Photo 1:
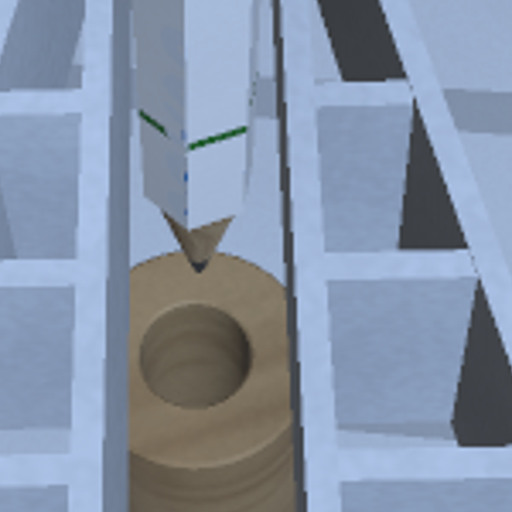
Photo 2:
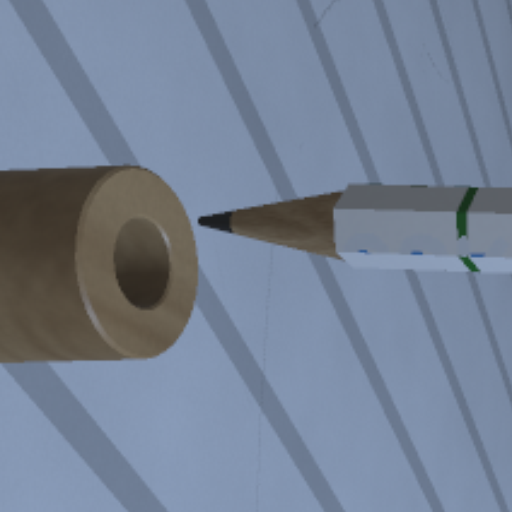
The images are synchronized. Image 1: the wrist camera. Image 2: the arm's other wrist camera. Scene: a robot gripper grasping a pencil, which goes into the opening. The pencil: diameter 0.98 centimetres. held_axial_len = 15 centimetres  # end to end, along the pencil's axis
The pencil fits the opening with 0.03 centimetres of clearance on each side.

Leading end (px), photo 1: x=199, y=268
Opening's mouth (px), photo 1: x=194, y=353
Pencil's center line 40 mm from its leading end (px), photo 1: x=197, y=50
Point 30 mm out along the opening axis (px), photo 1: x=182, y=192
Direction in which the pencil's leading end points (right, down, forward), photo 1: [0.03, 0.53, 0.84]
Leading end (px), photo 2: x=199, y=221
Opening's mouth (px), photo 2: x=145, y=262
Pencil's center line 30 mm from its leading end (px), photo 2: x=446, y=228
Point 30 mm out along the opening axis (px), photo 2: x=400, y=254
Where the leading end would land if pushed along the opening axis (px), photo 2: x=168, y=222
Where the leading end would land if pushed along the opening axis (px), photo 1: x=200, y=287
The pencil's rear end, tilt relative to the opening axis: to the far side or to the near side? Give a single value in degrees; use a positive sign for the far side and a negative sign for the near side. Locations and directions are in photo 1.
-3.7
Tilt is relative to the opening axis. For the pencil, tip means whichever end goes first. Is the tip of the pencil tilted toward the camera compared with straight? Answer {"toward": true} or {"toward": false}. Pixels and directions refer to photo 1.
{"toward": false}
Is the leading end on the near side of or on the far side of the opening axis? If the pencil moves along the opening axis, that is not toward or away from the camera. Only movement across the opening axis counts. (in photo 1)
Far side
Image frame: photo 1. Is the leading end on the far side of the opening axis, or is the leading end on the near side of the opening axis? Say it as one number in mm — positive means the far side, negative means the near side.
+7
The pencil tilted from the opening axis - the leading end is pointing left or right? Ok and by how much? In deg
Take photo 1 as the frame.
Left, 1.4°
